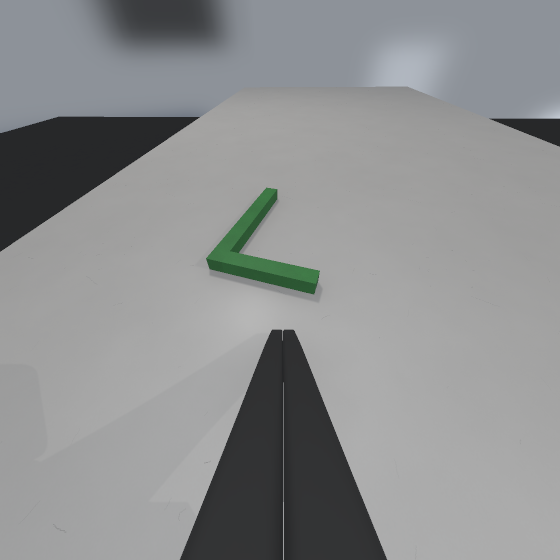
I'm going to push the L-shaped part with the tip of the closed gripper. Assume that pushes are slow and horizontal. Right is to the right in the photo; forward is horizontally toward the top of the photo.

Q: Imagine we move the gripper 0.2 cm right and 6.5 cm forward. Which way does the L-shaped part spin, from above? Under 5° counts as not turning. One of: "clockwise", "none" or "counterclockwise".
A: counterclockwise
